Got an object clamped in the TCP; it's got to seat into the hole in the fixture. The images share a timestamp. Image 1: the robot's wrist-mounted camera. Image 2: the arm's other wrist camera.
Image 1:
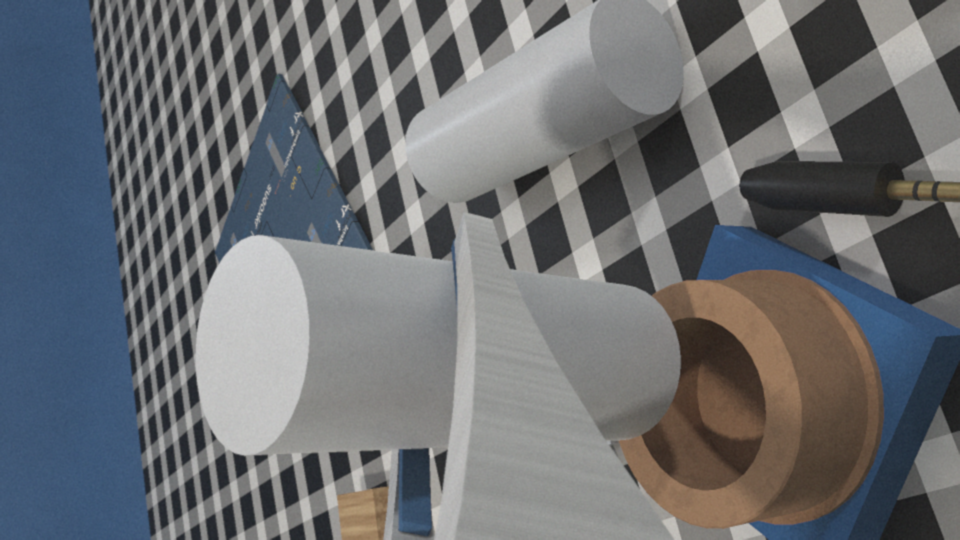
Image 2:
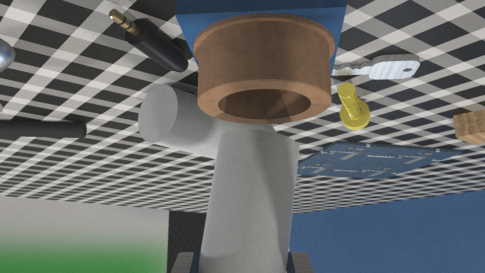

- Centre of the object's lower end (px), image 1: (615, 361)
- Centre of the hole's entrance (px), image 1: (695, 403)
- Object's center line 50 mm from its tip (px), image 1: (405, 351)
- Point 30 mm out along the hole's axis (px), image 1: (570, 416)
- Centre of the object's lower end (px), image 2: (259, 143)
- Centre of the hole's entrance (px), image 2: (264, 105)
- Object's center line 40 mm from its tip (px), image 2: (243, 257)
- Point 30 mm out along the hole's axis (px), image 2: (265, 194)
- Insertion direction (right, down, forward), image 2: [0.00, -0.96, 0.26]
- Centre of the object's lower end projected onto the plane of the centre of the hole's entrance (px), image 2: (259, 116)
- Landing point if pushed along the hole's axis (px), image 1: (653, 359)

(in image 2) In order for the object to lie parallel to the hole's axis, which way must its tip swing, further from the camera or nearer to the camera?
Nearer

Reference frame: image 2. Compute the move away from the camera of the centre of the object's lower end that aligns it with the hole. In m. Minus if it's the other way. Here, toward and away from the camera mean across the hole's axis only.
-0.012

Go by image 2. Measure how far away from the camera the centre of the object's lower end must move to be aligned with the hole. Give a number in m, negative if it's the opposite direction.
-0.012

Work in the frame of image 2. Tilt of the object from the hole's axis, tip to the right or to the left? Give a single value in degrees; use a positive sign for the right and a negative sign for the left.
8

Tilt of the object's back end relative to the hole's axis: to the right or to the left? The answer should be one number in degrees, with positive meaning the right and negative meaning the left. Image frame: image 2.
-8
